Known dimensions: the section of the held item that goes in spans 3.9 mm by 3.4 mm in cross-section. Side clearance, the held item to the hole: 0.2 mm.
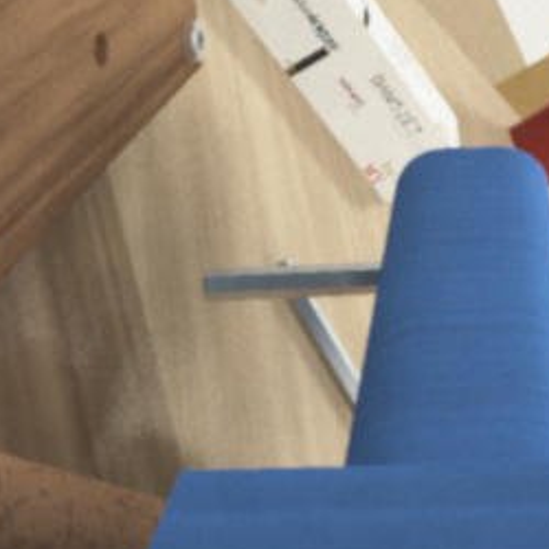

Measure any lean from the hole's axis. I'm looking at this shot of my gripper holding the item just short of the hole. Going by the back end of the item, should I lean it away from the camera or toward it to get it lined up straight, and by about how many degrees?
Toward the camera, 8°

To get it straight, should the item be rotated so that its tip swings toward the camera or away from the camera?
Away from the camera

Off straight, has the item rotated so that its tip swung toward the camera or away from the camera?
Toward the camera

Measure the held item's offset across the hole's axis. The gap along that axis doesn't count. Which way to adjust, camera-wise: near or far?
Near.

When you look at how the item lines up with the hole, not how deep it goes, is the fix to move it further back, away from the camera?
No

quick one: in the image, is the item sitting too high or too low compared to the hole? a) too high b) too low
b

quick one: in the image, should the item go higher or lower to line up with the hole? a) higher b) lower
a

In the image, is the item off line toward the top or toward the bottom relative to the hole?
Toward the bottom
